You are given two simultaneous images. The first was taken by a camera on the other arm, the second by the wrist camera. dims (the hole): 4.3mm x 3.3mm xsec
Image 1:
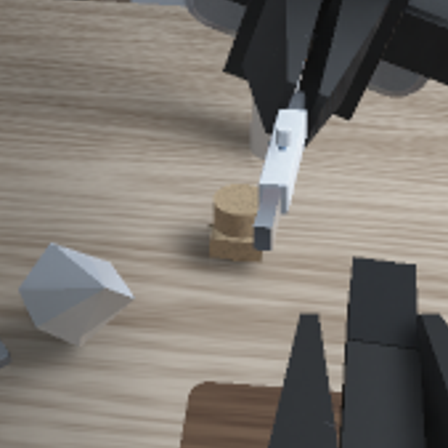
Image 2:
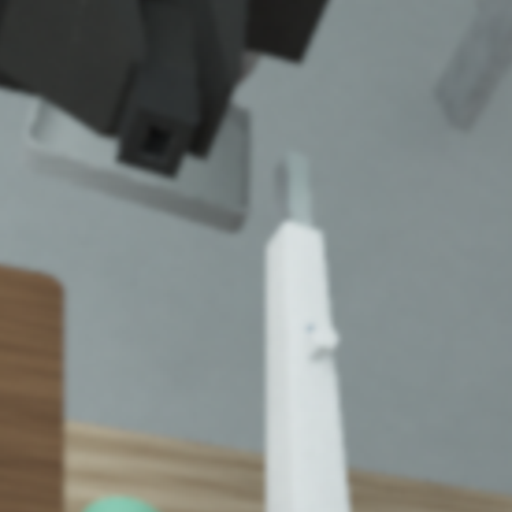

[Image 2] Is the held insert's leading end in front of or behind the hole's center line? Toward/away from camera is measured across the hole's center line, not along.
behind
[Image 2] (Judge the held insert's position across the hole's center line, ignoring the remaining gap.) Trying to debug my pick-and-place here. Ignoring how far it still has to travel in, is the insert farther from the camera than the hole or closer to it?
Farther
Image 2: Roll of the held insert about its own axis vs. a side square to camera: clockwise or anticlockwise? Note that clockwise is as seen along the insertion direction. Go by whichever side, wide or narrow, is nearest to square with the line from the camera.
clockwise
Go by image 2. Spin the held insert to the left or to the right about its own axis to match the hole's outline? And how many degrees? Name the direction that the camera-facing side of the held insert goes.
Hard to tell from this view: probably between 12° left and 16° right. A closer look or another angle would help.
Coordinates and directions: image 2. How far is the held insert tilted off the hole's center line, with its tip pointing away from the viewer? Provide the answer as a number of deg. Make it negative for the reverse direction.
-13
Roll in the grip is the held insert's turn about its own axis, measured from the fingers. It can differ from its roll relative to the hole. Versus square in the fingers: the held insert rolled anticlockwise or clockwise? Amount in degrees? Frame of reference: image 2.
Can't tell exactly from this view: somewhere between 32° clockwise and 4° clockwise. A closer look or another angle would help.
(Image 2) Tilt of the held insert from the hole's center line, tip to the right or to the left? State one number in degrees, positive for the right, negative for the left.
5
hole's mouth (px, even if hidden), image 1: (380, 284)
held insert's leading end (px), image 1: (262, 238)
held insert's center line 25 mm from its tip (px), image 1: (279, 173)
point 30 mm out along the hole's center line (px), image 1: (381, 163)
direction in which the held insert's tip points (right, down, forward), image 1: [-0.14, 0.23, -0.96]
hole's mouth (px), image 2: (156, 143)
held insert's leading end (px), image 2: (290, 162)
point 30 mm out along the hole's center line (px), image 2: (155, 282)
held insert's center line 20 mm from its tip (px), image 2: (295, 280)
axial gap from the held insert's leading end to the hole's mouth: 1.7 mm
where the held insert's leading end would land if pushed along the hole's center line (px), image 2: (289, 155)
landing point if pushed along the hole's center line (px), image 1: (261, 246)
